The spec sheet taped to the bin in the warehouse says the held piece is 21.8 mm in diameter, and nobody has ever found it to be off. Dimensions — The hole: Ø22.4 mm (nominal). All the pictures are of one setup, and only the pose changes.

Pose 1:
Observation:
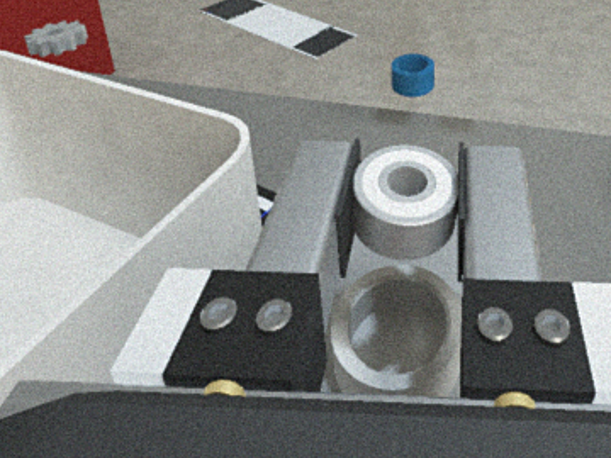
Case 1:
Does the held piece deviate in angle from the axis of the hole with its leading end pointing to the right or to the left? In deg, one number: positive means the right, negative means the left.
-5.2

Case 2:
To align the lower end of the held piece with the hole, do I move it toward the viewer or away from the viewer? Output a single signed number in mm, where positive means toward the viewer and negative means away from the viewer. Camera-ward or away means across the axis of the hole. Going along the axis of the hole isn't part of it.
1

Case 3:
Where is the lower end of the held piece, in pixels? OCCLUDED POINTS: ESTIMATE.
(403, 215)

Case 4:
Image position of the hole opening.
(397, 320)

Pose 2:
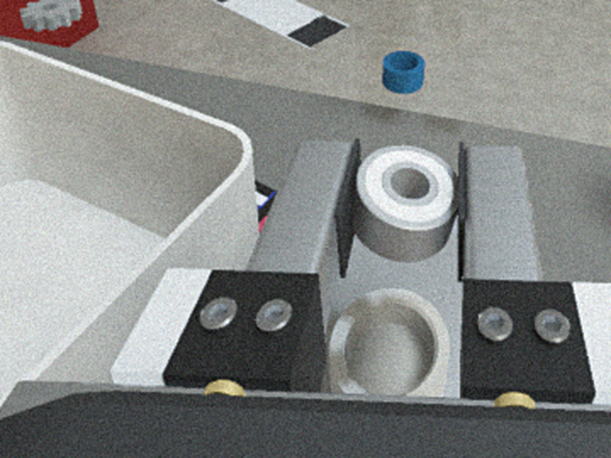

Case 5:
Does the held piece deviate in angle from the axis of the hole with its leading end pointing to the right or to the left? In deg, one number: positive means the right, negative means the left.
-8.7

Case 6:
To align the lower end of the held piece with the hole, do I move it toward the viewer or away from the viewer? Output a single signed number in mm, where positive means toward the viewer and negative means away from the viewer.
-2

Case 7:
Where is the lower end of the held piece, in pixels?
(401, 215)

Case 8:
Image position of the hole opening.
(390, 343)

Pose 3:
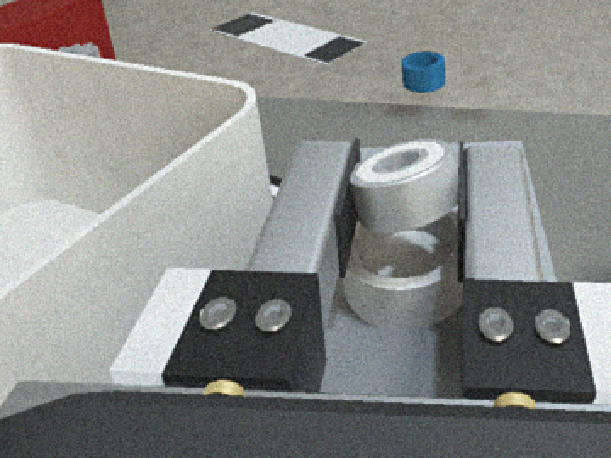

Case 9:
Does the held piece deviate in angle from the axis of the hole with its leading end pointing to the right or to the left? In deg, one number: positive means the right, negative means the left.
9.1

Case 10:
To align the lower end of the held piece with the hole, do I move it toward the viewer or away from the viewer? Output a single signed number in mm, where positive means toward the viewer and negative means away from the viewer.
-5

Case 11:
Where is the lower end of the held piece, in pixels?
(411, 203)

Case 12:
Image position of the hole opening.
(406, 233)

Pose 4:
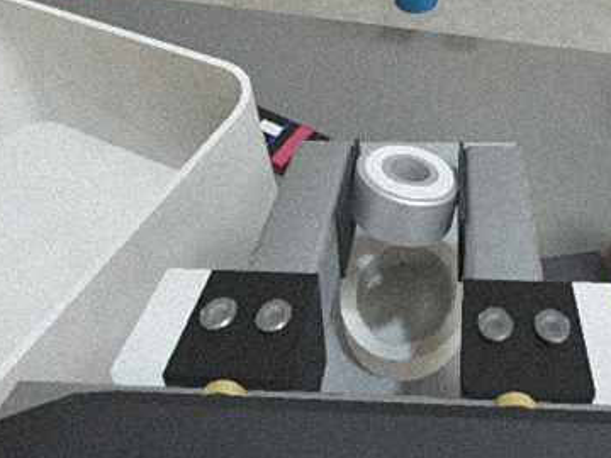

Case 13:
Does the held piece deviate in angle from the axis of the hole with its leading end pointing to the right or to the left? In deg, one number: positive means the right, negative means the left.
-14.7

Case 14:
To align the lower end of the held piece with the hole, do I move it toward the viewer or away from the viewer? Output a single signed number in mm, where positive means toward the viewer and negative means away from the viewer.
2

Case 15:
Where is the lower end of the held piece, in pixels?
(400, 209)

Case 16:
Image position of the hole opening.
(404, 288)
